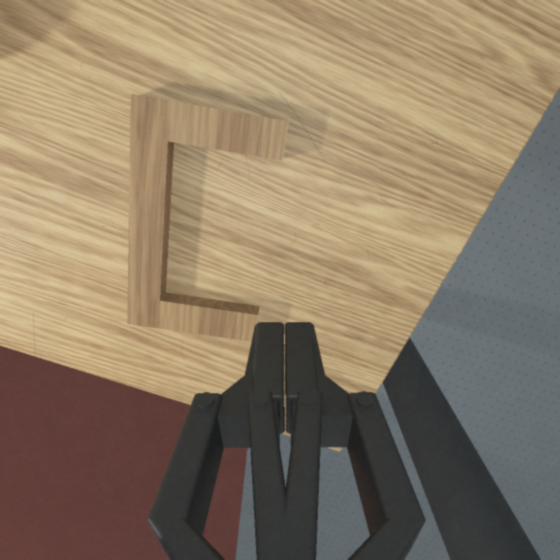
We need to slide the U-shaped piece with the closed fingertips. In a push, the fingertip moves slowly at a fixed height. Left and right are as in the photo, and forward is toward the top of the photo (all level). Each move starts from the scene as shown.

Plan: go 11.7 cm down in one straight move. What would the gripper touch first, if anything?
Nothing

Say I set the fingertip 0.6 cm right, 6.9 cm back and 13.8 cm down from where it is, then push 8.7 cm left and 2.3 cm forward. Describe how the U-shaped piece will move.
It slides, and turns clockwise by about 35° (seen from above).

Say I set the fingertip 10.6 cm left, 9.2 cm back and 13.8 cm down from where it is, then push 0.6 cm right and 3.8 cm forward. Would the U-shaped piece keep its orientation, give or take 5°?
Yes.
